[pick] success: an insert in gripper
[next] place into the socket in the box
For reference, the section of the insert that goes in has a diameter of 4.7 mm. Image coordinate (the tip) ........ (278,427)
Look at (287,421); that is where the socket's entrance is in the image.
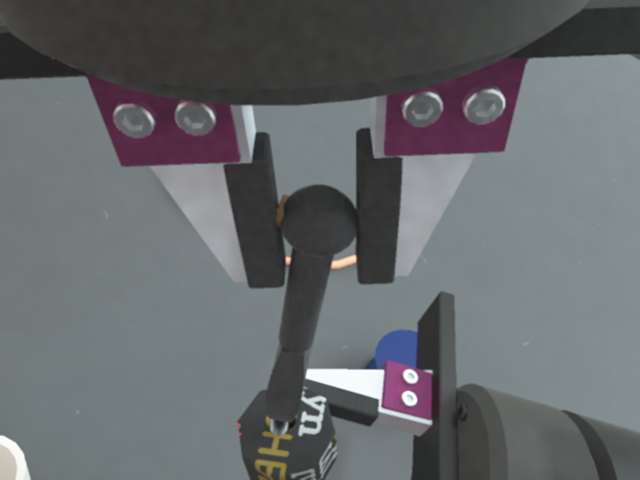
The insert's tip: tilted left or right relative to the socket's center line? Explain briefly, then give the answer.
Tip at (278,427)
50 mm back along its center line: (299,321)
If it were straight, that would be at (254,319)
The difference has a component of 43.3 px right
At about 4.8 px/mm, that's 43.3 / 4.8 = 9.0 mm
Its rear end leans asin(9.0 / 50) = 10° that way, so its tip points left
=> Left
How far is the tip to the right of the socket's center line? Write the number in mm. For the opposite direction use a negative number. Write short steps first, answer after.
Tip at (278,427), socket at (287,421)
Gap along the axis ≈ 0.6 mm
Pushed straight in, it lands at (278,428)
Its miss has a component of 10.1 px left
Scale that way ≈ 3.63 px/mm
Offset = 10.1 / 3.63 = 2.8 mm
=> -2.8
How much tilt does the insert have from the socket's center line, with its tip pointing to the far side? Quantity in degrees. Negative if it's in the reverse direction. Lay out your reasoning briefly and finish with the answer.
Tip at (278,427)
50 mm back along its center line: (299,321)
If it were straight, that would be at (254,319)
The difference has a component of 10.0 px to the near side
At about 3.84 px/mm, that's 10.0 / 3.84 = 2.6 mm
Its rear end leans asin(2.6 / 50) = 3° that way, so its tip points to the far side
=> 3
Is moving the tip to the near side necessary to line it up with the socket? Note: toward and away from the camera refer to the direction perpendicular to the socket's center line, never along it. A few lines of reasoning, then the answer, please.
Tip at (278,427), socket at (287,421)
Gap along the axis ≈ 0.6 mm
Pushed straight in, it lands at (278,428)
Its miss has a component of 4.8 px to the near side
Scale that way ≈ 3.37 px/mm
Offset = 4.8 / 3.37 = 1.4 mm
=> No
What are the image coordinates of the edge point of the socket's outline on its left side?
(279,423)
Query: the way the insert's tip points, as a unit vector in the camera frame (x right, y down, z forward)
[-0.15, 0.70, 0.70]
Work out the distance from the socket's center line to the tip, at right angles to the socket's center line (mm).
3.1 mm
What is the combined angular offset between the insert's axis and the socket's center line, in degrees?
11°
